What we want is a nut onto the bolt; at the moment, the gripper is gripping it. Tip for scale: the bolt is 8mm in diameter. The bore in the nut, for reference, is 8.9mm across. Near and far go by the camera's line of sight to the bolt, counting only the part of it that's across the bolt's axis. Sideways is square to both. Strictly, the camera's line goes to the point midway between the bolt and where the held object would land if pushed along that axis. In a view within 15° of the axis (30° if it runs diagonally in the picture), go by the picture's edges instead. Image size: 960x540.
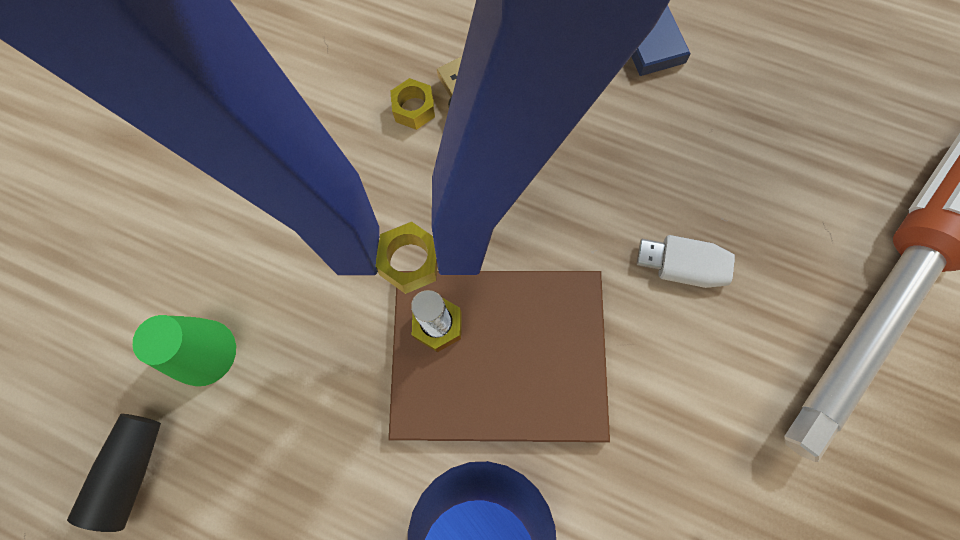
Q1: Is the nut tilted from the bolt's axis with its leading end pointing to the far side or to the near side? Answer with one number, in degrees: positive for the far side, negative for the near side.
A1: 0
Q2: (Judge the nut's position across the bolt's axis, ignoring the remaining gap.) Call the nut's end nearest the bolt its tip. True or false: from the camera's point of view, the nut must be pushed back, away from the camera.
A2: False
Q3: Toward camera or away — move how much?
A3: 8.7 mm toward the camera.
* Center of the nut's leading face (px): [410, 262]
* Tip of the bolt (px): [427, 305]
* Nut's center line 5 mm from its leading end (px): [407, 255]
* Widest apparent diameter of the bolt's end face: 33 px
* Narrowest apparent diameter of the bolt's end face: 31 px
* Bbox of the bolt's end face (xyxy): [411, 290, 443, 321]
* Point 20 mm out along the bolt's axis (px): [415, 284]
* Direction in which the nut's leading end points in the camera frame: [-0.02, 0.31, 0.95]
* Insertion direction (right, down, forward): [0.03, 0.28, 0.96]
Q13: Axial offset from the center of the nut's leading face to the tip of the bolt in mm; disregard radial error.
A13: Can't tell exactly when looking along the axis: probably 0 to 13 mm. A look from the side would help.
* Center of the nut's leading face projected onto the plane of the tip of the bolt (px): [414, 272]
